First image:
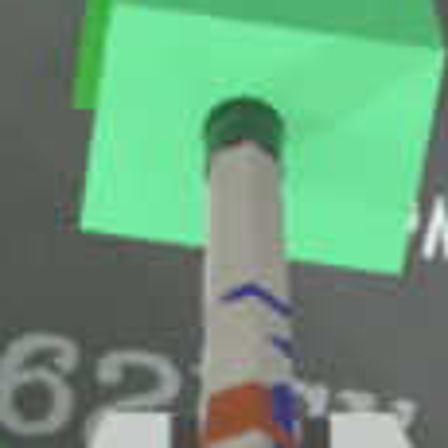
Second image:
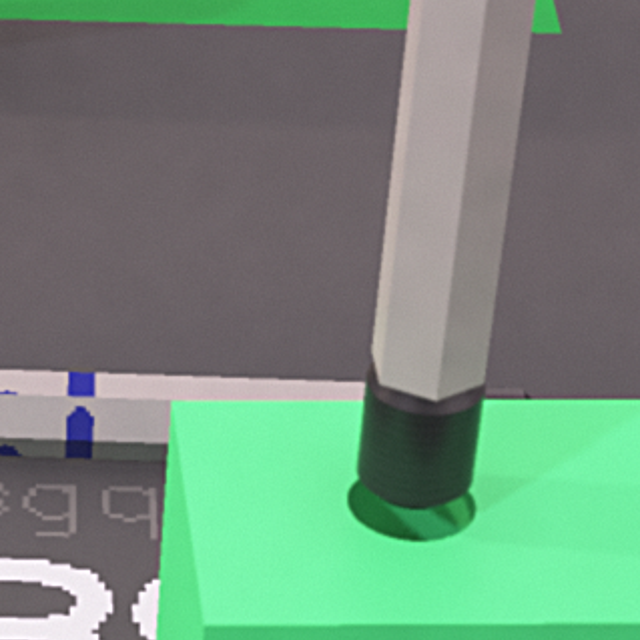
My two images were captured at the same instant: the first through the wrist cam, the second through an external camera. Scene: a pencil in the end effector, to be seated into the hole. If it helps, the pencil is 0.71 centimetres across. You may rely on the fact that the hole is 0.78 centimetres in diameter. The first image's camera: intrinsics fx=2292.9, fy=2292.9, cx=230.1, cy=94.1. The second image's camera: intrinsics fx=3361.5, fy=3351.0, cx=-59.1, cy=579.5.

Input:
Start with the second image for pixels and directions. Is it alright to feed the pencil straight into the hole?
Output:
Yes. It's lined up and straight, so slide it straight in.
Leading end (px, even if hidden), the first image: [243, 139]
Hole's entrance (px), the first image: [243, 135]
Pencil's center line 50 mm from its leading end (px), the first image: [247, 414]
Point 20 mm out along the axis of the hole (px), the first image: [245, 228]
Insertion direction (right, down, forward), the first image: [0.00, -0.38, 0.93]
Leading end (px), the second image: [413, 485]
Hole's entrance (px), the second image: [411, 503]
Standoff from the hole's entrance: 1.3 mm
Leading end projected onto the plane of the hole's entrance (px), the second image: [411, 502]
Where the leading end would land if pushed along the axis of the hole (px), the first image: [243, 134]
